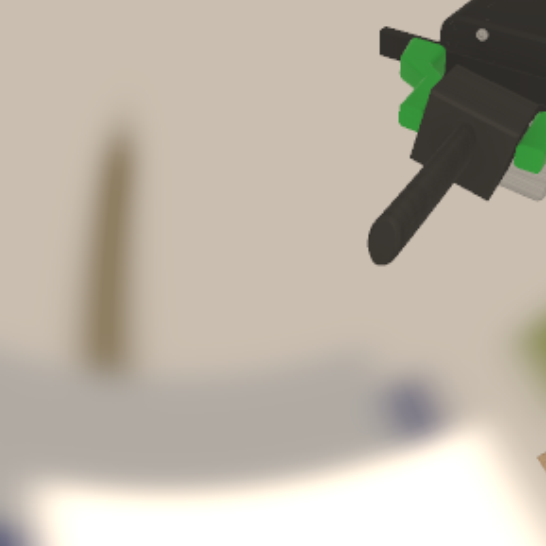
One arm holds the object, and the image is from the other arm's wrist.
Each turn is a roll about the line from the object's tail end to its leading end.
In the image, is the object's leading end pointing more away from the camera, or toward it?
Toward
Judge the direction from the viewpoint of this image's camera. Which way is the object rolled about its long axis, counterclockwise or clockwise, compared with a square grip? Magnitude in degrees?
12° clockwise
